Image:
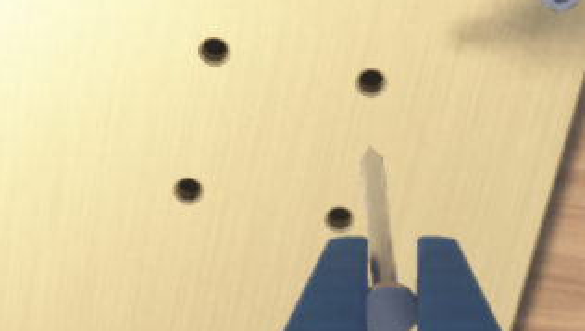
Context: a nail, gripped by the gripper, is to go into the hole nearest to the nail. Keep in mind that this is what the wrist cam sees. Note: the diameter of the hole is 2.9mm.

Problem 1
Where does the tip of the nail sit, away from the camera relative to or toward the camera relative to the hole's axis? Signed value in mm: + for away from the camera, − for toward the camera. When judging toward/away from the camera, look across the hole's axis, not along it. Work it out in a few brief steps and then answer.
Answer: Tip at (370, 147), hole at (371, 82)
Gap along the axis ≈ 21.5 mm
Pushed straight in, it lands at (372, 61)
Its miss has a component of 21.3 px toward the camera
Scale that way ≈ 8.37 px/mm
Offset = 21.3 / 8.37 = 2.5 mm
So: -2.5

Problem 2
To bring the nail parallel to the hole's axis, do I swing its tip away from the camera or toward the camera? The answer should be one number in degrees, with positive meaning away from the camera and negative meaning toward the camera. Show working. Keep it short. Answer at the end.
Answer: If it were straight, the nail would be seen about 26° from end-on
It's seen about 25° from end-on
Its back end leans 26 - 25 = 1° toward the camera, so its tip points away from the camera
So: -1

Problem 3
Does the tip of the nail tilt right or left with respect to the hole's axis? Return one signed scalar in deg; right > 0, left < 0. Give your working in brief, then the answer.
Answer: Tip at (370, 147)
30 mm back along its center line: (386, 296)
If it were straight, that would be at (366, 301)
The difference has a component of 19.8 px right
At about 11.8 px/mm, that's 19.8 / 11.8 = 1.7 mm
Its back end leans asin(1.7 / 30) = 3° that way, so its tip points left
So: -3
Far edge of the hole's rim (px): (371, 94)
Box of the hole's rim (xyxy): [358, 71, 384, 94]
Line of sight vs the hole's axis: 24°
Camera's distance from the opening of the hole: 20.3 cm
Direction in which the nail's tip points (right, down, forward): [-0.06, -0.46, 0.88]
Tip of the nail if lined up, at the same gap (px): (369, 170)
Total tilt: 3°
